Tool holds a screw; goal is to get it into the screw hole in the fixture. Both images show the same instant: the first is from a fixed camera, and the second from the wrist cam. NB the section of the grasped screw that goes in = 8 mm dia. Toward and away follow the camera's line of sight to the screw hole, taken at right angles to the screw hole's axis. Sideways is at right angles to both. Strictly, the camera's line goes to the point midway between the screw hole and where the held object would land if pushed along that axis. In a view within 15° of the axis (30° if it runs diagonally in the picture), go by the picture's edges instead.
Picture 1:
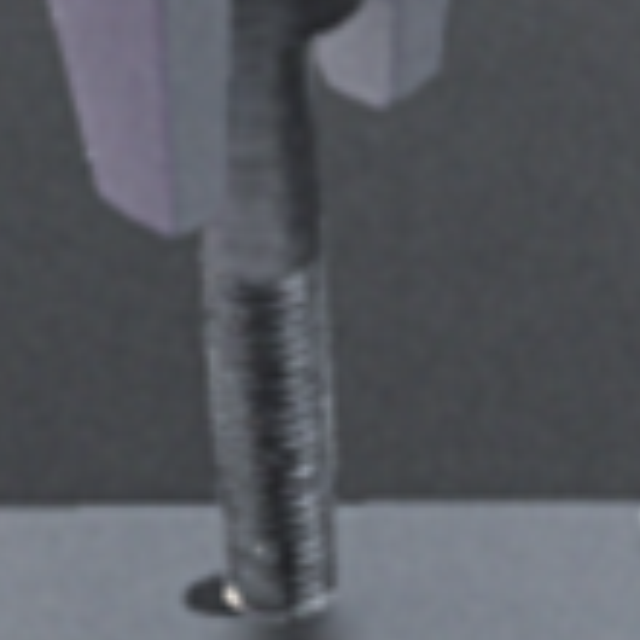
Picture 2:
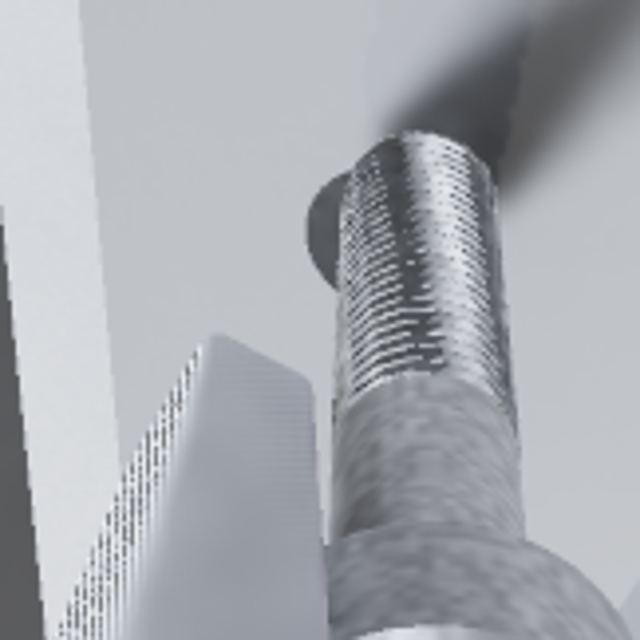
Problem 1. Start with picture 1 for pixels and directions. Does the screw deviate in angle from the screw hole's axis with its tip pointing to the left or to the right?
left
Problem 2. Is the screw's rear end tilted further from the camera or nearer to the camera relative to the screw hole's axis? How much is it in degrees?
nearer, 18°
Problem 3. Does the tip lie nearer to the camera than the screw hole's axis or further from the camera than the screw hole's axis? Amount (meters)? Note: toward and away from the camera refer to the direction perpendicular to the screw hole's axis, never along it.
nearer, 0.003 m
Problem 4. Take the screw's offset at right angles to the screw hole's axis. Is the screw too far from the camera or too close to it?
Too close to the camera, by 3 mm.
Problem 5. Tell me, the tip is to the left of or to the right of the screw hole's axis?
right
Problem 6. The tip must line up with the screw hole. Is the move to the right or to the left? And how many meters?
left, 0.003 m
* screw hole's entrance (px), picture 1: (244, 591)
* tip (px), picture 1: (282, 587)
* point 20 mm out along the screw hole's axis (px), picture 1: (214, 320)
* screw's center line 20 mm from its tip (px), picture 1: (268, 354)
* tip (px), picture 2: (419, 201)
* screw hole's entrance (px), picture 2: (386, 242)
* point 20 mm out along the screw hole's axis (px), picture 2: (262, 454)
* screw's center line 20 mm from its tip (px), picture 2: (423, 369)
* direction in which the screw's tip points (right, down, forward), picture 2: [-0.02, -0.30, 0.96]
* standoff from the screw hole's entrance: 0.001 m
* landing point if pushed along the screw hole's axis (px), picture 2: (425, 189)
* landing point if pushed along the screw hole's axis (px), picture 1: (284, 604)
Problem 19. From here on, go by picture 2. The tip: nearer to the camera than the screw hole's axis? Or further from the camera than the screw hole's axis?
nearer
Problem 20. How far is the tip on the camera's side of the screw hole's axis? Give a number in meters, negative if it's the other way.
0.004
